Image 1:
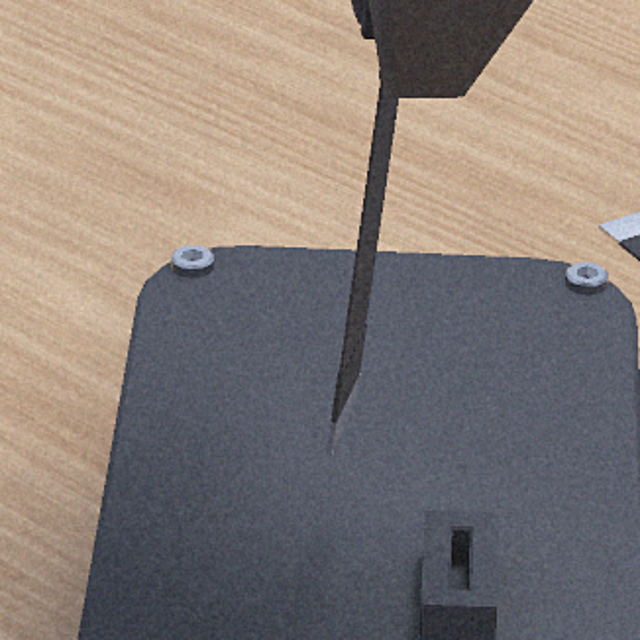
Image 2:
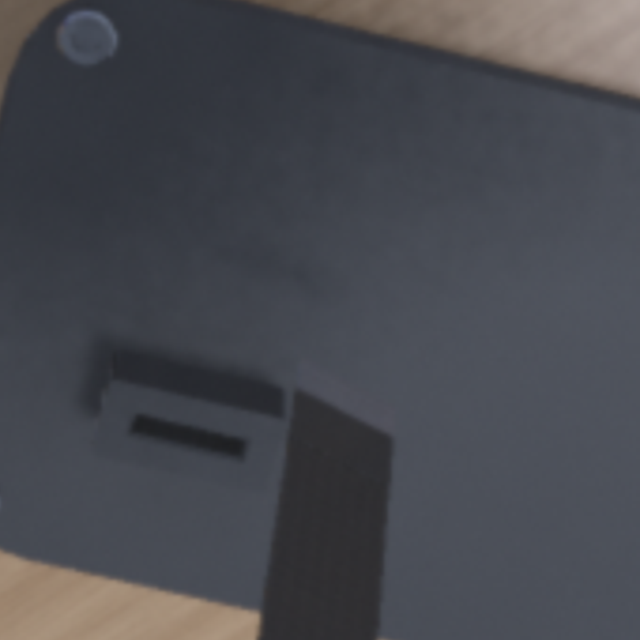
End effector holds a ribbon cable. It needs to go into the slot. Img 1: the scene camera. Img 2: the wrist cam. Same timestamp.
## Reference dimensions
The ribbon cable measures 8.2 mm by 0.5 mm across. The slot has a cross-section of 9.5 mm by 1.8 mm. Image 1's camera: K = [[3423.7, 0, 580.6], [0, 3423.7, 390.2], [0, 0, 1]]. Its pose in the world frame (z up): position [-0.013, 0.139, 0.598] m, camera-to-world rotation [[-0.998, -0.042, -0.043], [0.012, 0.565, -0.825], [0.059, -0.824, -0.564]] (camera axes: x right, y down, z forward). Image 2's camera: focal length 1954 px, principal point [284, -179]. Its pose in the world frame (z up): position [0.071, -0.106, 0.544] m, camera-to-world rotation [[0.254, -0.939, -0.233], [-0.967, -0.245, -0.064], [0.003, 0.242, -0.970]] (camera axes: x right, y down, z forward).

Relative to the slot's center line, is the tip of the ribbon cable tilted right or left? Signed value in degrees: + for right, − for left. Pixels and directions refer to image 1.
-5

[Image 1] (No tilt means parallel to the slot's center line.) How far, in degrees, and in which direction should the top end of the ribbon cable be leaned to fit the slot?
5° to the left

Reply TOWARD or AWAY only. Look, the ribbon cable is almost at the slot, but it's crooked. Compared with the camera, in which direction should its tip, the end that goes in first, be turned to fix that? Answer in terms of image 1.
TOWARD

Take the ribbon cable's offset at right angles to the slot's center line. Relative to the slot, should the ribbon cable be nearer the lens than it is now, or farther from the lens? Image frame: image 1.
Nearer

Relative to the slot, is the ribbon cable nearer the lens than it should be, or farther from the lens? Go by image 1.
Farther

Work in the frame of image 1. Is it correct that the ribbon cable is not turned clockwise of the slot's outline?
No

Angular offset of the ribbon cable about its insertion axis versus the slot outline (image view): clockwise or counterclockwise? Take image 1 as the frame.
clockwise
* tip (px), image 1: [340, 429]
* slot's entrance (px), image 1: [460, 557]
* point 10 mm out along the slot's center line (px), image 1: [464, 472]
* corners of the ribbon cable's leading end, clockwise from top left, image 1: [350, 403], [355, 404], [331, 455], [326, 454]
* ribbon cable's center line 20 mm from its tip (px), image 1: [364, 264]
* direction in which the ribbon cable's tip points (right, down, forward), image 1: [-0.15, 0.77, 0.62]
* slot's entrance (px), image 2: [188, 437]
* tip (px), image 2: [347, 384]
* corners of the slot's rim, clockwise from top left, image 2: [134, 415], [246, 441], [241, 459], [129, 433]
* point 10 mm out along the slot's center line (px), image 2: [182, 508]
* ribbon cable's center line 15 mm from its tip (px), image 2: [333, 508]
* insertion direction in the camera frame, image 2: [0.00, -0.24, 0.97]
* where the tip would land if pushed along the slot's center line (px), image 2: [344, 337]
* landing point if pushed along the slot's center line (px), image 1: [339, 490]
